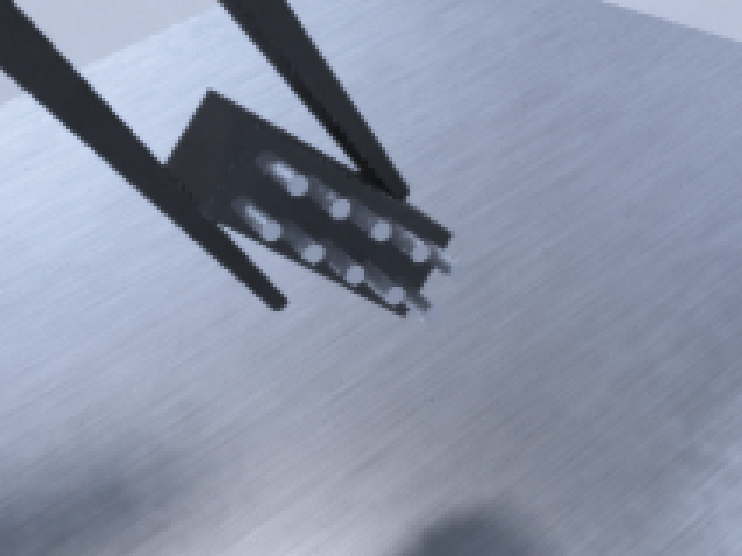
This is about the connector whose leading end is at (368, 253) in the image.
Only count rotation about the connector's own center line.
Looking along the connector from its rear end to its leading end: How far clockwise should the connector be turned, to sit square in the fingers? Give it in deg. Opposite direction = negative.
-19
